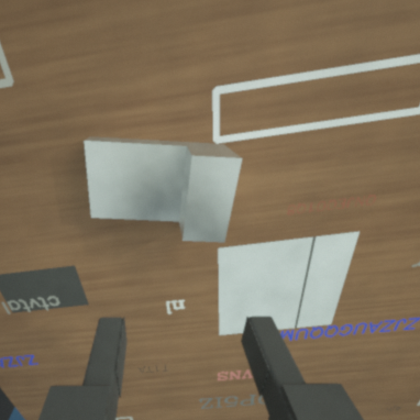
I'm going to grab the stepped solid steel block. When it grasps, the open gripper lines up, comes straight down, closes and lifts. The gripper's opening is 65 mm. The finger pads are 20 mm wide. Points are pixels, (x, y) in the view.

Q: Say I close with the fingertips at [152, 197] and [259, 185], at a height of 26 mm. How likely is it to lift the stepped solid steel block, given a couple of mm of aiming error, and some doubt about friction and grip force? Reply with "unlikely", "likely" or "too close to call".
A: likely
